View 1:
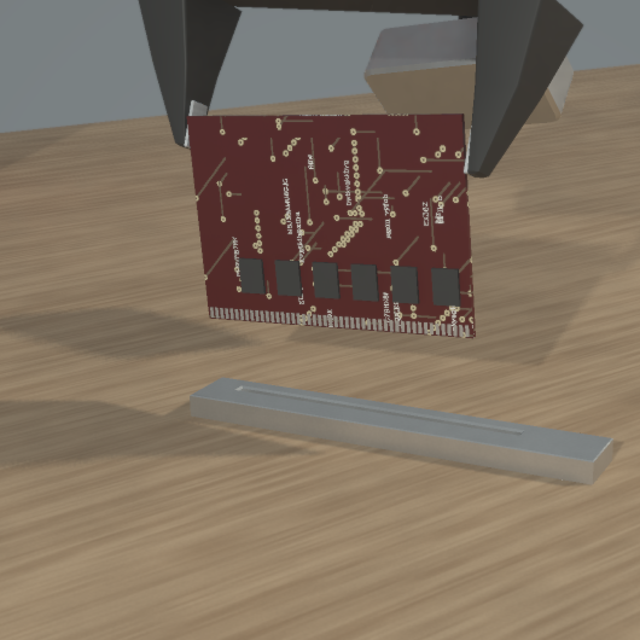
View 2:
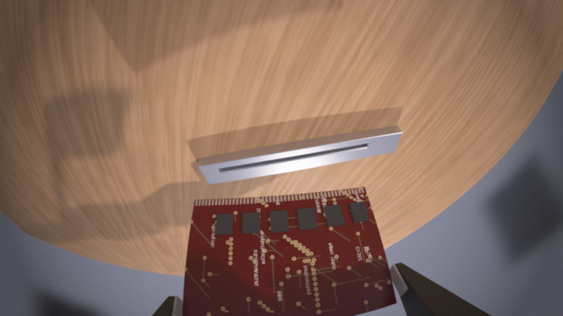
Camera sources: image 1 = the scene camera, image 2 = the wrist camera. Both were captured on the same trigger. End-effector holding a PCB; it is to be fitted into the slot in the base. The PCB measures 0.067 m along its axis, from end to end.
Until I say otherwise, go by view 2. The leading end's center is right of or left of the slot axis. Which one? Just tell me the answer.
Left
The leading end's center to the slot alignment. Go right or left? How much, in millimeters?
Right, 13.4 mm
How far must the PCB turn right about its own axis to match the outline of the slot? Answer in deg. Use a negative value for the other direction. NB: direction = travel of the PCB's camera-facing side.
-3
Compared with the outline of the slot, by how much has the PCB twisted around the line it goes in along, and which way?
Clockwise, 3°.
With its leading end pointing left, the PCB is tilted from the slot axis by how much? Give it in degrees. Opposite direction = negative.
-4
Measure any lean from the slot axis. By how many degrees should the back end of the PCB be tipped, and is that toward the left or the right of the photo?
4°, toward the right.
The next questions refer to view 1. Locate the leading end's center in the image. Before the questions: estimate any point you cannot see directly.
[335, 327]
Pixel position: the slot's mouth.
[373, 409]
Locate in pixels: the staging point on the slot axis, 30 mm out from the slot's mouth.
[373, 319]
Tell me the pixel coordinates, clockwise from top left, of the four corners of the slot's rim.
[239, 389], [244, 386], [519, 430], [515, 434]
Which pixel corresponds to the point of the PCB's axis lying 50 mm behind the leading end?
[322, 170]
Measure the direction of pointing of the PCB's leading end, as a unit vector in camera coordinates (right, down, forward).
[0.07, 0.95, 0.30]
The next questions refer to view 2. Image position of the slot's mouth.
[295, 158]
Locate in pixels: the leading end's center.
[279, 195]
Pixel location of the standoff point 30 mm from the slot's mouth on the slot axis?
[306, 199]
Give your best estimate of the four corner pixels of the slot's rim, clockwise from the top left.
[219, 169], [367, 144], [366, 147], [220, 172]
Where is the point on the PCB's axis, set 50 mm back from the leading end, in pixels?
[287, 289]
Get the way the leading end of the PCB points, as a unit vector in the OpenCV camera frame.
[-0.07, -0.74, 0.66]
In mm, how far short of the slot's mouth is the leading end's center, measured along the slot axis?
25.4 mm
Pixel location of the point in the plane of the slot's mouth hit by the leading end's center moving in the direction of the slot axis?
[274, 161]
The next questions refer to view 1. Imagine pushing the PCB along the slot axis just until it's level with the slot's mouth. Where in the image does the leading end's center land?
[337, 402]
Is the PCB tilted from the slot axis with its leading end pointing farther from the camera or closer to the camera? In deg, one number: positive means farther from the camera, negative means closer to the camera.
-2
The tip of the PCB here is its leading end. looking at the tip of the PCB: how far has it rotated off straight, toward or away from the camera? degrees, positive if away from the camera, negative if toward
-2°
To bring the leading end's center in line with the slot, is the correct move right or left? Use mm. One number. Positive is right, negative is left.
+11.7
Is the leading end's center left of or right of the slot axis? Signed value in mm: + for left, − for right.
+11.7
